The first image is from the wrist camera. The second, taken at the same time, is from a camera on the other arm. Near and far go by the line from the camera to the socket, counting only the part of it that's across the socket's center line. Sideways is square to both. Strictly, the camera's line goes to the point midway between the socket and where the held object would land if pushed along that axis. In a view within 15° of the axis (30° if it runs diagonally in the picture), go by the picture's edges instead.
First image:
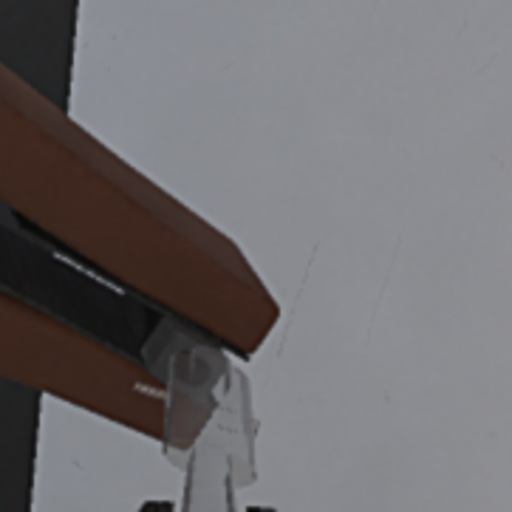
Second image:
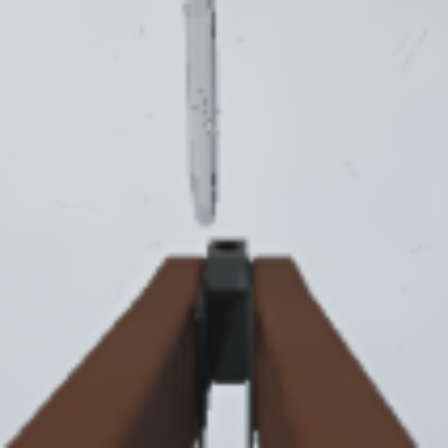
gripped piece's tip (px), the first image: [210, 358]
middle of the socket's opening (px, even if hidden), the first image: [190, 369]
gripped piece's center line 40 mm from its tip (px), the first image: [209, 481]
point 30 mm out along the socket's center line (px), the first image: [246, 491]
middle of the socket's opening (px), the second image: [227, 245]
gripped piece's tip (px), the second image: [204, 218]
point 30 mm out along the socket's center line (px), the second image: [226, 62]
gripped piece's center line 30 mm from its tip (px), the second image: [200, 44]
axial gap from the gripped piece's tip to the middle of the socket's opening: 4.9 mm
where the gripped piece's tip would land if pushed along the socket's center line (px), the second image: [204, 246]
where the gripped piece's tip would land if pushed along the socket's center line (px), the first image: [201, 341]
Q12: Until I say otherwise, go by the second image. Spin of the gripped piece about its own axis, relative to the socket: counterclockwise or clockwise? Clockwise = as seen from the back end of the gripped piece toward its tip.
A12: counterclockwise
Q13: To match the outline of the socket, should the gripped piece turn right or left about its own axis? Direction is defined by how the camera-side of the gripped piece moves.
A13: left
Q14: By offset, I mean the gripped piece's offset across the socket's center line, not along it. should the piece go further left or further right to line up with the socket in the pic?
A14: further right
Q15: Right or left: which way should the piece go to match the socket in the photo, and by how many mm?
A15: Right, 3.9 mm
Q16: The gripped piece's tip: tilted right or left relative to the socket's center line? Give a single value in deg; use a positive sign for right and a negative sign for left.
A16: 0
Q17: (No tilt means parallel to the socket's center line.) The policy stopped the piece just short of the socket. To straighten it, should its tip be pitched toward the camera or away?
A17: Its tip should be pitched toward the camera.
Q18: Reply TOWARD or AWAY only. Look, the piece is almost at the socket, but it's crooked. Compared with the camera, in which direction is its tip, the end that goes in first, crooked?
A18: AWAY
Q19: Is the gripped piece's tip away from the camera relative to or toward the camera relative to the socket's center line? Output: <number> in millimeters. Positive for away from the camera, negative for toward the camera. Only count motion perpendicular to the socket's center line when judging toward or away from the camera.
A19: -0.7
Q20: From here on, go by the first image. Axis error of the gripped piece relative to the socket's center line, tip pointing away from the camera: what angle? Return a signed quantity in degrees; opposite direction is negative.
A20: 13
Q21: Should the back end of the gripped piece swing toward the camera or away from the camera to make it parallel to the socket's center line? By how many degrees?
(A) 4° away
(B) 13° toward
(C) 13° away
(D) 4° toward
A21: C
